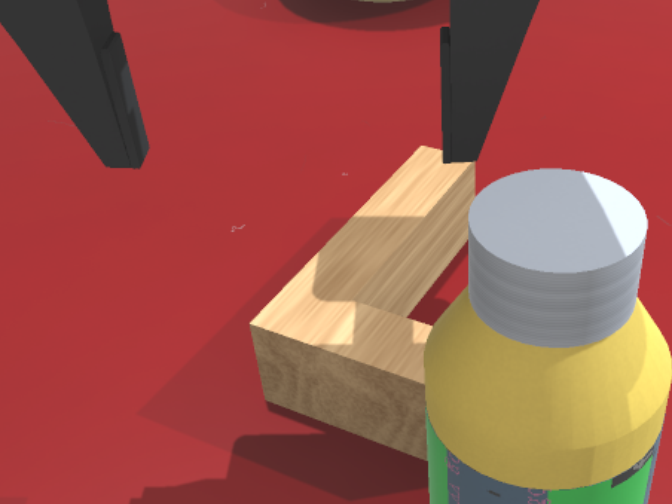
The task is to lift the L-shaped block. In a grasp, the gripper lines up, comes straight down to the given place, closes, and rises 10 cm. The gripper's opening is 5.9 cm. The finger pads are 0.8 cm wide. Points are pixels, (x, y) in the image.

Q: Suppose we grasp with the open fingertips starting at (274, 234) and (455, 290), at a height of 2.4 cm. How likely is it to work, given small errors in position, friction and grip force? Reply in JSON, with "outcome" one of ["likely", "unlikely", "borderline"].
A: {"outcome": "likely"}
